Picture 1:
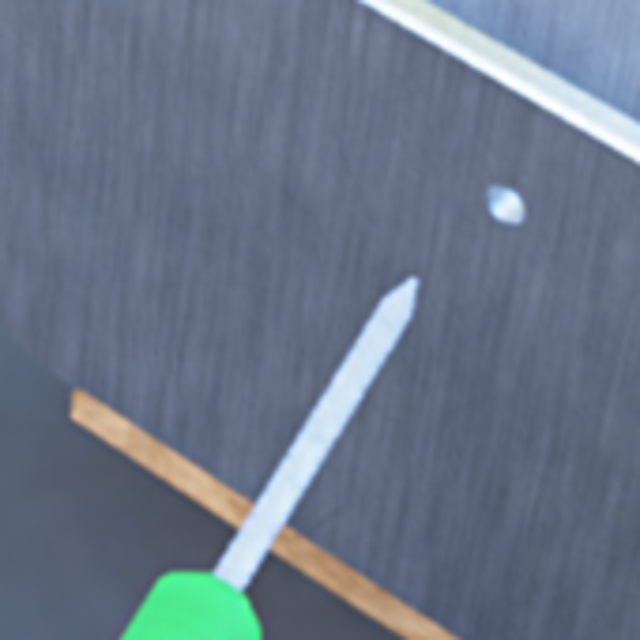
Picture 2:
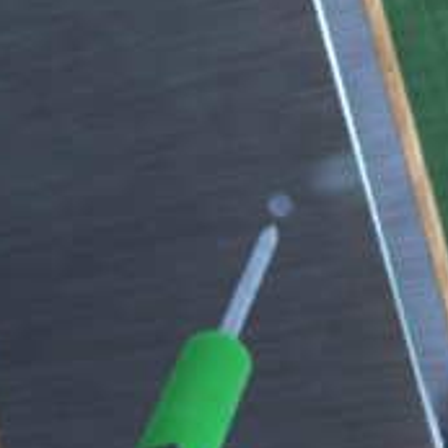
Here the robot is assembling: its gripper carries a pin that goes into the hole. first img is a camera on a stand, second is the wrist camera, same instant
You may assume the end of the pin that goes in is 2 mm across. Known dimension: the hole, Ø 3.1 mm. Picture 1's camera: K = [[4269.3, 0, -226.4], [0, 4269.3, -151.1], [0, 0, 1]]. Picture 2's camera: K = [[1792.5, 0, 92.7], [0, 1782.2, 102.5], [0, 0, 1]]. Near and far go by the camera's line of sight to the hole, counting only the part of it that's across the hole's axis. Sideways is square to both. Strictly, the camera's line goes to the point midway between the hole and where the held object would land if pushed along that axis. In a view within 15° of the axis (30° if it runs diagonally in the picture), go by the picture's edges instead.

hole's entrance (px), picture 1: (505, 204)
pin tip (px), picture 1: (414, 279)
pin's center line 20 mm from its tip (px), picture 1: (292, 477)
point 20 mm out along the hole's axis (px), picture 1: (341, 368)
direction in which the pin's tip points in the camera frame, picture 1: [0.50, -0.59, 0.63]
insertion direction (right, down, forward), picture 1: [0.66, -0.52, 0.54]
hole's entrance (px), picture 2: (280, 205)
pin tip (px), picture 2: (273, 226)
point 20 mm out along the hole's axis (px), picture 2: (239, 247)
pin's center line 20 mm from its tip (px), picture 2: (241, 303)
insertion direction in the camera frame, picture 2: [0.34, -0.20, 0.92]
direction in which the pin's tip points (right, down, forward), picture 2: [0.28, -0.38, 0.88]
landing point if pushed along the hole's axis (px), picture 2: (296, 202)
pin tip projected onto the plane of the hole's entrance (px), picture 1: (509, 184)
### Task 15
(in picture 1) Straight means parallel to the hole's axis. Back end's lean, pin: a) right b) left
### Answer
a
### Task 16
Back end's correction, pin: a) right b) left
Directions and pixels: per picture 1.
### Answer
b
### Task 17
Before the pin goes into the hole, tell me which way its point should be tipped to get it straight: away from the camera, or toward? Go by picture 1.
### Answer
Toward
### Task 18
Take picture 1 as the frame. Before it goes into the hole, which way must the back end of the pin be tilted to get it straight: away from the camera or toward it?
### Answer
The back end must be tilted 5° away from the camera.
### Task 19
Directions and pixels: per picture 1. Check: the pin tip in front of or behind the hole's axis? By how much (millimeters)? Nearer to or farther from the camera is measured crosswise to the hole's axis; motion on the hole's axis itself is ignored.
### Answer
2 mm in front
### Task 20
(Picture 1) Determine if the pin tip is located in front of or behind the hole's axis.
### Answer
in front
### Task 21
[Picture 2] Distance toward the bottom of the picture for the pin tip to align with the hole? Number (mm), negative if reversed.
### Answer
1
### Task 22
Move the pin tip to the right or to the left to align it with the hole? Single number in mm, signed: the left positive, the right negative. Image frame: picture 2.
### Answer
2
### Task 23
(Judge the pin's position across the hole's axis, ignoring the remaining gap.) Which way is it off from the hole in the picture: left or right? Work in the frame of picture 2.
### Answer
Right
